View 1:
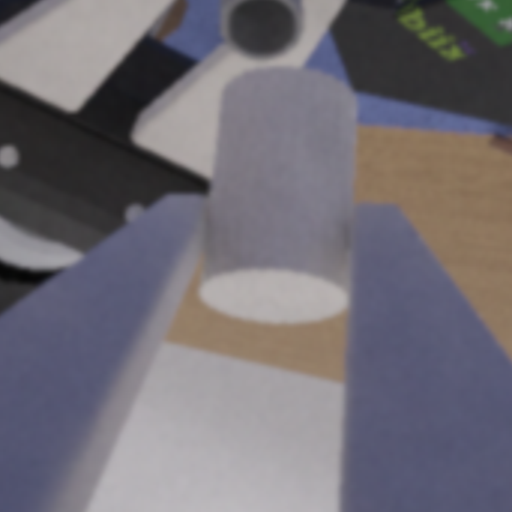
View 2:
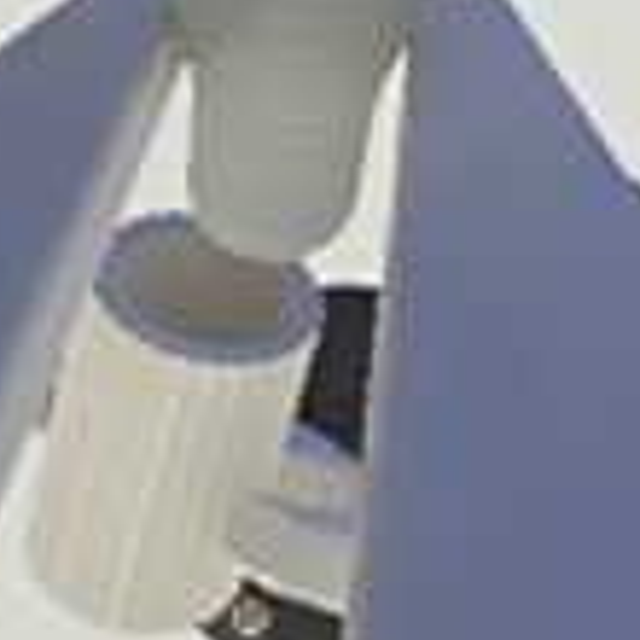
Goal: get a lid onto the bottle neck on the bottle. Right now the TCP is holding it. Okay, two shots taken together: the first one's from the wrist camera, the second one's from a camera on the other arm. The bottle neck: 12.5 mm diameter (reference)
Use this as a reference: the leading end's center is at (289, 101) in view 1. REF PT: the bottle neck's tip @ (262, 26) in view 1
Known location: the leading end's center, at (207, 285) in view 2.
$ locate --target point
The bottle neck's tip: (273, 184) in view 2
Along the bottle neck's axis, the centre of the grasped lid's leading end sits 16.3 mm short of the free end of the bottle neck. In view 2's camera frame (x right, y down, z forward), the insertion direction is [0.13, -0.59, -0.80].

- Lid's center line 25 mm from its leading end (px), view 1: (276, 273)
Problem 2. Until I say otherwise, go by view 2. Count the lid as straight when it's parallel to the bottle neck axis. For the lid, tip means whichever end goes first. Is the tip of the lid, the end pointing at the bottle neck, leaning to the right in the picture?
Yes
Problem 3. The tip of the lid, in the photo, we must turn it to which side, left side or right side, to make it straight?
left
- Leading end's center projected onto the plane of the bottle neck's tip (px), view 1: (285, 39)
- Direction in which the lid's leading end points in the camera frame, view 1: [0.04, -0.87, 0.49]
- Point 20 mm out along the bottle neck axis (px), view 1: (264, 102)
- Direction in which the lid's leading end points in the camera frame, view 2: [0.26, -0.86, -0.44]
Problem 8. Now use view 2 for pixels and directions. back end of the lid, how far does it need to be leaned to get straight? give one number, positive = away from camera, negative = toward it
+26°
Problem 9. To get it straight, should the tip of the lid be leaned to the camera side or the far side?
Lean it 26° to the camera side.
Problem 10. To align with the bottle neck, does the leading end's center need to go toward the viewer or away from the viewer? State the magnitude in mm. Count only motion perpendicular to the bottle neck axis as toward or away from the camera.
0 mm
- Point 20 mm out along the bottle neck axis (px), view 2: (258, 307)
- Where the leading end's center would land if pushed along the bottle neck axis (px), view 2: (215, 182)
